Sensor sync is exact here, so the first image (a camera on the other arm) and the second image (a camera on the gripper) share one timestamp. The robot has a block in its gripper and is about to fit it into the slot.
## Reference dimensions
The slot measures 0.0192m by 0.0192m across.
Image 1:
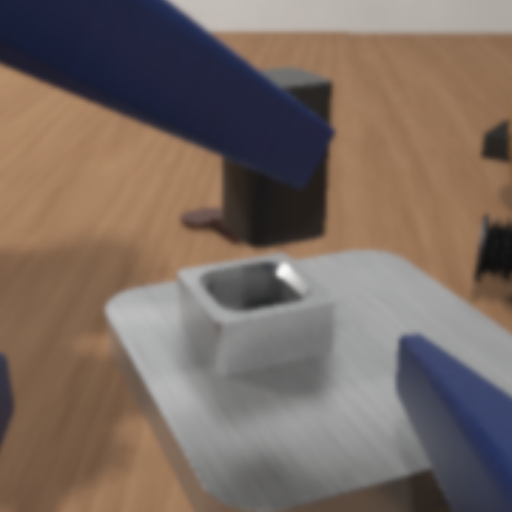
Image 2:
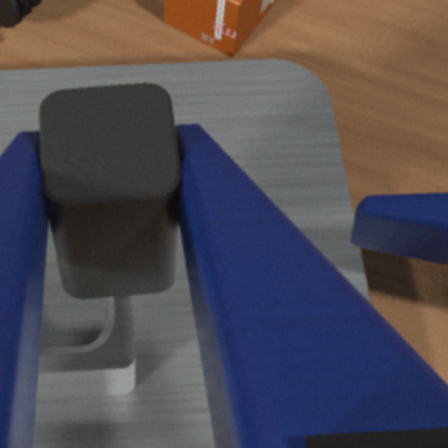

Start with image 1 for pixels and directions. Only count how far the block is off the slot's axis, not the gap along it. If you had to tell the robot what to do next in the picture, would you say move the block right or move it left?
I'd say move it left.
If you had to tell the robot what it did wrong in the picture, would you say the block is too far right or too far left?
I'd say it's too far right.
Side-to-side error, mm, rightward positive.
4 mm
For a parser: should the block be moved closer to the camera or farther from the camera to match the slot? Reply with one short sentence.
It should be moved farther from the camera.
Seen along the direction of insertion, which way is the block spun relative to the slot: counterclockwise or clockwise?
It's spun counterclockwise.
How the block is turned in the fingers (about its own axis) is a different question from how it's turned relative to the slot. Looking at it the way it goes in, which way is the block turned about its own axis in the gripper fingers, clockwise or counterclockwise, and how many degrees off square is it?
2° counterclockwise
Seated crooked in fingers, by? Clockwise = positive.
-2°
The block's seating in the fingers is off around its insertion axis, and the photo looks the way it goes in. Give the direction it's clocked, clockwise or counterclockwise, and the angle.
counterclockwise, 2°
